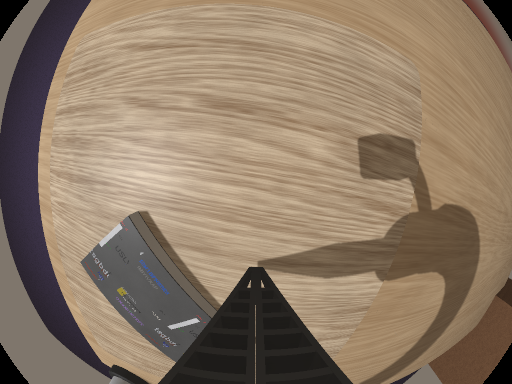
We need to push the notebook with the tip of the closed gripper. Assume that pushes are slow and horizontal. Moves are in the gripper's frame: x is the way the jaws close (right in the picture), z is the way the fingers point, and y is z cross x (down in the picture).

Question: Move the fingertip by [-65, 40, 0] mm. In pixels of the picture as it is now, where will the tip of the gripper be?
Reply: [171, 305]

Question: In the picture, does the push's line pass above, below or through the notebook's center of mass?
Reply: Through it

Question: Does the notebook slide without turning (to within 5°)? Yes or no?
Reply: Yes

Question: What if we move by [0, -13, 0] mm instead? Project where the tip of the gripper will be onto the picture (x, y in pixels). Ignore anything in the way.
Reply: [256, 252]
